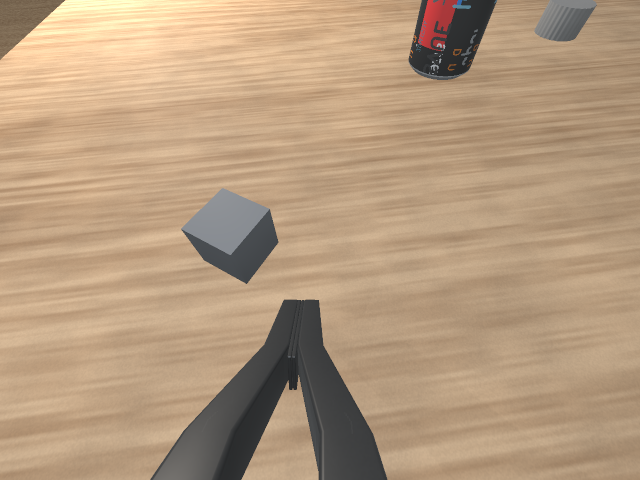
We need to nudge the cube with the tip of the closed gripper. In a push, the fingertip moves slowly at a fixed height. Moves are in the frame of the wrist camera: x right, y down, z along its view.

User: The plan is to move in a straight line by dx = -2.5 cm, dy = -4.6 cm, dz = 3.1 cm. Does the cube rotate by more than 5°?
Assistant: Yes.

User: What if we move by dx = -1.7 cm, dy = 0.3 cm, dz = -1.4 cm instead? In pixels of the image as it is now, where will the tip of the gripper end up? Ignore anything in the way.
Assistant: (250, 333)

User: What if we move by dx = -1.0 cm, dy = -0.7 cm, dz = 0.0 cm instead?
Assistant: (275, 296)

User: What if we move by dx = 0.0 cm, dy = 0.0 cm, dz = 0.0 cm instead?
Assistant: (301, 313)
